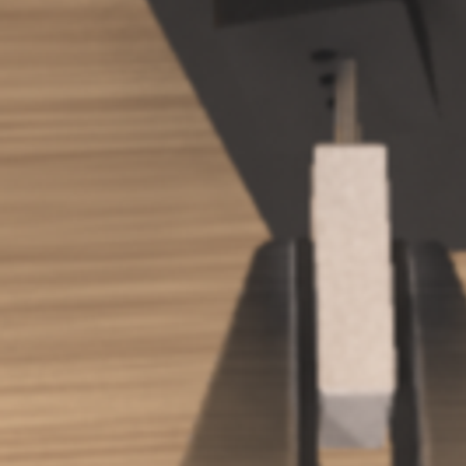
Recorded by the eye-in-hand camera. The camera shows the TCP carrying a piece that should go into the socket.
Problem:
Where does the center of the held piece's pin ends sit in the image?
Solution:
[344, 87]
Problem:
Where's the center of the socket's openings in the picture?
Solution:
[333, 81]
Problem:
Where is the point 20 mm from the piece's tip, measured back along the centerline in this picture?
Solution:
[352, 373]
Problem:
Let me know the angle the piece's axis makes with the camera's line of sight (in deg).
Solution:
63°
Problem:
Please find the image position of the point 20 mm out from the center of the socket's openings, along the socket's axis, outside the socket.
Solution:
[362, 365]
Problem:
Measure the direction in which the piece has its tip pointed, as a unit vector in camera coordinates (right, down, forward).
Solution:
[0.00, -0.81, 0.59]
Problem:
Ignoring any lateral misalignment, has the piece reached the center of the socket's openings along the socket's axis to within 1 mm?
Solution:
yes
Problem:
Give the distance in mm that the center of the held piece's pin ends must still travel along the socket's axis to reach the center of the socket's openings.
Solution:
0.2 mm
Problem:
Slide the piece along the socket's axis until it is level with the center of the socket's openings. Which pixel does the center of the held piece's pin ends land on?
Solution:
[343, 84]
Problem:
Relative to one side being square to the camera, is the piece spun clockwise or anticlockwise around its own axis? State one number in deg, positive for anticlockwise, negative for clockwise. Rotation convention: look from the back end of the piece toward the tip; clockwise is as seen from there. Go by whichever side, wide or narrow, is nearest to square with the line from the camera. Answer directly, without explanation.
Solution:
-3
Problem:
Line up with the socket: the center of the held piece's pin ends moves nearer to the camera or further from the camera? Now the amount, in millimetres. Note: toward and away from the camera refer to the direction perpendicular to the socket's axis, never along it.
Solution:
nearer, 0.6 mm
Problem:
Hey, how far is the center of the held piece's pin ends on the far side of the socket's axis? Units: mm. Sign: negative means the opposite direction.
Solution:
0.6
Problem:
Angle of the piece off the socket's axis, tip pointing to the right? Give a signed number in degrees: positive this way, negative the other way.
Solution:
4
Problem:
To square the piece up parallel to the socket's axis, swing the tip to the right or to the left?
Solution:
left
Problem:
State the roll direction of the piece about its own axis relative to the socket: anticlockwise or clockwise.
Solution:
clockwise
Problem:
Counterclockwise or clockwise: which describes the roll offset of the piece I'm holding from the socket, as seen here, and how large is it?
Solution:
Clockwise, 12°.
